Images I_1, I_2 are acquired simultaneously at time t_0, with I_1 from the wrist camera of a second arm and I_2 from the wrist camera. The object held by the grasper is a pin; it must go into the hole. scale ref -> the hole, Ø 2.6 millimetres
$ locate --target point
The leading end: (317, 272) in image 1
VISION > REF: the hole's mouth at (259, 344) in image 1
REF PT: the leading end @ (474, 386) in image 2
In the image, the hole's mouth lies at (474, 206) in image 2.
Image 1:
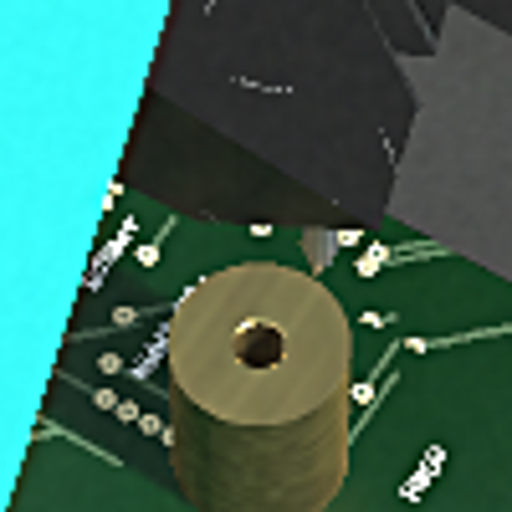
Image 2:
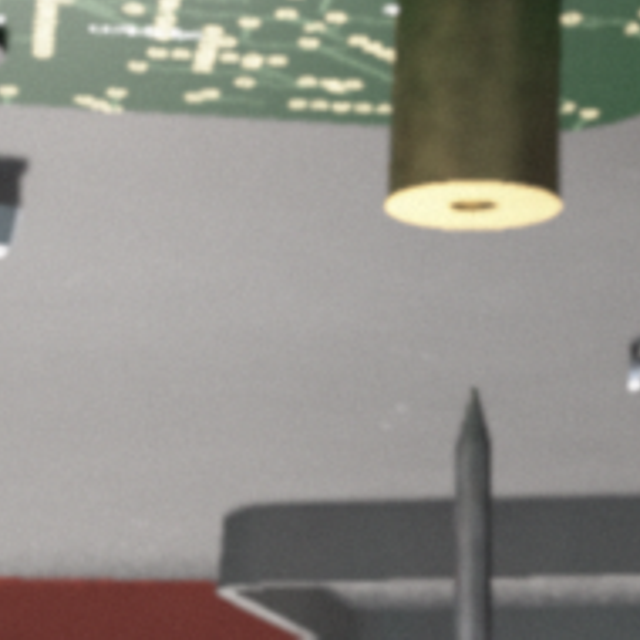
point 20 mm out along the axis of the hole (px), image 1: (257, 140)
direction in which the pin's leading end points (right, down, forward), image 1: [-0.03, 0.36, 0.93]
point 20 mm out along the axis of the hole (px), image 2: (464, 612)
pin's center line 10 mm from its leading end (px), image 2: (473, 592)
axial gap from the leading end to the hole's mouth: 8.8 mm
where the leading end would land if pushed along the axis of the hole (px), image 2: (477, 220)
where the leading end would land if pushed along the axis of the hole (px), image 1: (316, 359)
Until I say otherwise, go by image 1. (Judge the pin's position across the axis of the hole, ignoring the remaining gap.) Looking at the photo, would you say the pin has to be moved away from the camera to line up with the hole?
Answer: Yes
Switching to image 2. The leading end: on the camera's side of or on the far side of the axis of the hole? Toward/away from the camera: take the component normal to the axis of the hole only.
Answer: far side
